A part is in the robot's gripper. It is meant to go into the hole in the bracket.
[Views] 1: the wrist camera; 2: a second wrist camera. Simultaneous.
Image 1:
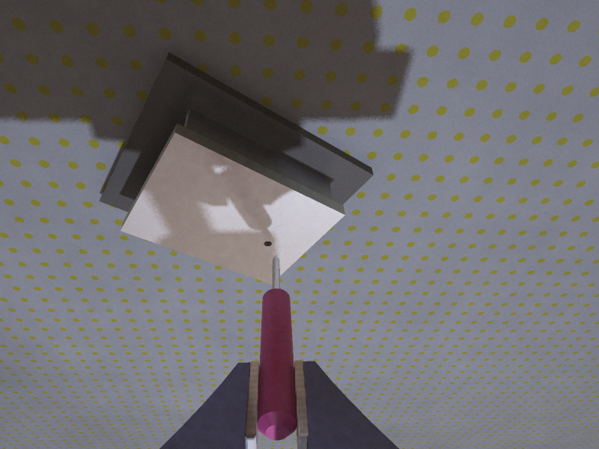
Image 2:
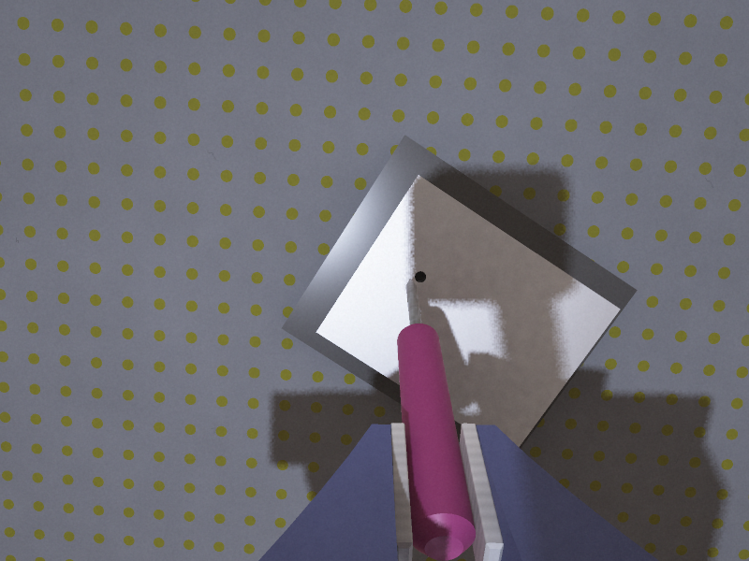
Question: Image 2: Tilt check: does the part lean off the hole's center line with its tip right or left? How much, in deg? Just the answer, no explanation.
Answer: 1° left
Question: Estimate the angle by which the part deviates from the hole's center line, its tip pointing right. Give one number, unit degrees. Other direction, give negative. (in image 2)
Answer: -1
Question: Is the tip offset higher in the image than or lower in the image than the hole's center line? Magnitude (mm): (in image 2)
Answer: 0 mm
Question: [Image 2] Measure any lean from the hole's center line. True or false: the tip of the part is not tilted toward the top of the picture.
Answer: False
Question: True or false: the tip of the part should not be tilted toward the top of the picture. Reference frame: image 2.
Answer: True
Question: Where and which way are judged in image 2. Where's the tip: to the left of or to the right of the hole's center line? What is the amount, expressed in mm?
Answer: 3 mm left
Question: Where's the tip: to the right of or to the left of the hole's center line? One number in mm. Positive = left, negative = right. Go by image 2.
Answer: 3
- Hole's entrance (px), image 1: (267,243)
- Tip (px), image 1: (276,255)
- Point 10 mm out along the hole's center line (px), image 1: (267,263)
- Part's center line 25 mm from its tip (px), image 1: (276,291)
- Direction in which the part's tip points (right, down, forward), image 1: [-0.04, -0.46, 0.89]
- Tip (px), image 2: (410,279)
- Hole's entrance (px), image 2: (420,276)
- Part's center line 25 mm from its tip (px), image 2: (416,328)
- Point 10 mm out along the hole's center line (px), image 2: (423,280)
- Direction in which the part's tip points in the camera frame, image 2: [0.01, -0.49, 0.87]
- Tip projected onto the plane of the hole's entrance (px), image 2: (409,277)
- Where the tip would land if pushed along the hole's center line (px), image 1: (275,243)
